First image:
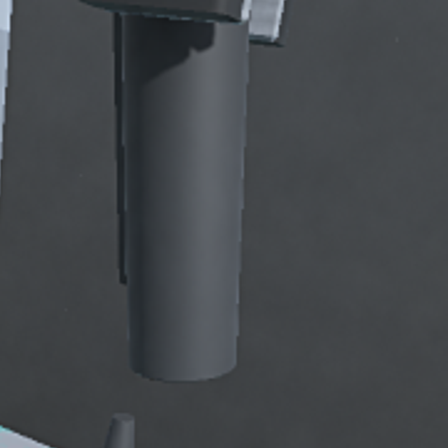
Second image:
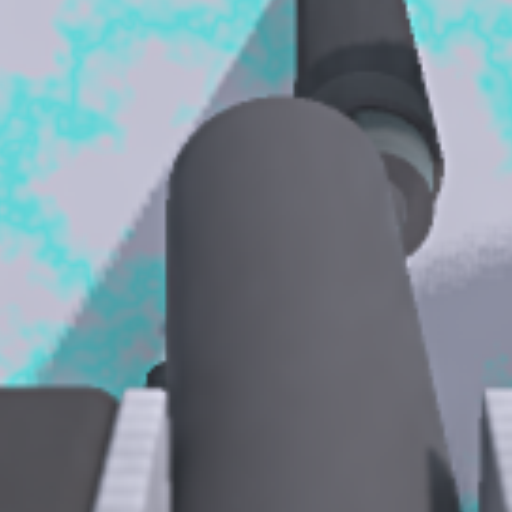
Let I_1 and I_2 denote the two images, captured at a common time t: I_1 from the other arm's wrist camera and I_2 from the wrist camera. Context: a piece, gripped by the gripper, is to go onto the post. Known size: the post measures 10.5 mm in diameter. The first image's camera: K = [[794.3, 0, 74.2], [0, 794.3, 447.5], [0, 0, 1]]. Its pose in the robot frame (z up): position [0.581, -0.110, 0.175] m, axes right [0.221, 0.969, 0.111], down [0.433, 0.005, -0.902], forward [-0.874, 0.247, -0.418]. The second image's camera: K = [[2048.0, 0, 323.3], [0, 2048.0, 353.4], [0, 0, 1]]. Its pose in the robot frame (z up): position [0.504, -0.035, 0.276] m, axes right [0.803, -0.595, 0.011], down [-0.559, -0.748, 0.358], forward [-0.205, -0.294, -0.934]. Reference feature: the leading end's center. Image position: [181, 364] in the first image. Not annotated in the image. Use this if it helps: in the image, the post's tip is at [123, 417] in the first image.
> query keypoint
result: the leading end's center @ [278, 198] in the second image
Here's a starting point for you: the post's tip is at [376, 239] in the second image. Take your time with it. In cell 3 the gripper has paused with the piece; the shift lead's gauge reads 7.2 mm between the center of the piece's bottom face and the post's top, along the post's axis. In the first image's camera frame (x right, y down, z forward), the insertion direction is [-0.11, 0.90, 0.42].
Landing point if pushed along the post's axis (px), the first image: [173, 410]
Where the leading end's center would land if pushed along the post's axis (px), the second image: [279, 169]
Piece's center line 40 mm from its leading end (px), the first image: [184, 59]
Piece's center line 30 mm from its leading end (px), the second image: [302, 421]
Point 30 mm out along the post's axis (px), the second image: [394, 391]
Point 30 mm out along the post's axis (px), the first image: [155, 201]
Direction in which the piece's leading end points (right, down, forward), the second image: [-0.07, -0.49, 0.87]
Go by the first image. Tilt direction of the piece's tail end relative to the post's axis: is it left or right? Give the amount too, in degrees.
Left, 9°
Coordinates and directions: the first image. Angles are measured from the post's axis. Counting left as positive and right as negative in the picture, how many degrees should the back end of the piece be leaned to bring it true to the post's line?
-9°
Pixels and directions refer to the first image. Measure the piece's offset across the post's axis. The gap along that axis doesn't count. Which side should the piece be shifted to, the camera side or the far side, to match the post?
The camera side, 5.5 mm.
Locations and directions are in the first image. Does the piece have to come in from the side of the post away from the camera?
Yes
